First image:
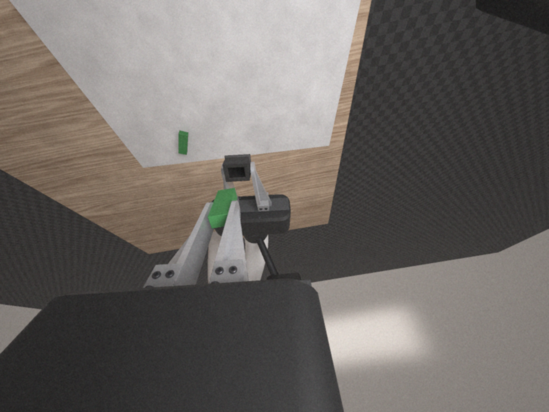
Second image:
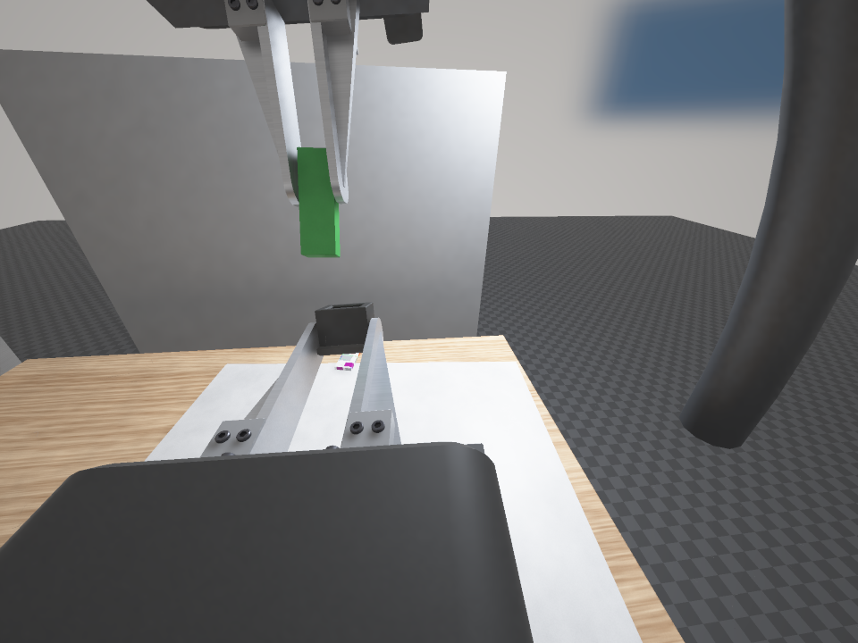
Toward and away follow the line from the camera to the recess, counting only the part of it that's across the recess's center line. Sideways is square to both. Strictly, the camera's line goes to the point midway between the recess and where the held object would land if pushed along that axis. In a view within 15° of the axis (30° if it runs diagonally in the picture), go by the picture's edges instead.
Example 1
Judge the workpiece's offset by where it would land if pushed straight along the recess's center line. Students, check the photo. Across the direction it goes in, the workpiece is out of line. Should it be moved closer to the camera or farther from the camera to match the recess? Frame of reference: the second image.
Farther
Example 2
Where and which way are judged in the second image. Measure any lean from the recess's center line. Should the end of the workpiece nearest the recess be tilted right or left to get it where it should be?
right
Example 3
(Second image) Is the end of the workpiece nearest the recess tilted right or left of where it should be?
left
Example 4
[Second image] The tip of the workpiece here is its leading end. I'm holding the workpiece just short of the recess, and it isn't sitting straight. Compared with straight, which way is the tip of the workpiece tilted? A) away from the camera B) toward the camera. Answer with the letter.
B
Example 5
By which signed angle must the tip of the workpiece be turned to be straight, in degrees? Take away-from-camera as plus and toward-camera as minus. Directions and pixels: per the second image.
+5°
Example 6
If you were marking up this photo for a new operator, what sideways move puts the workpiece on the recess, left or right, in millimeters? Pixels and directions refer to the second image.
Right, 10 mm
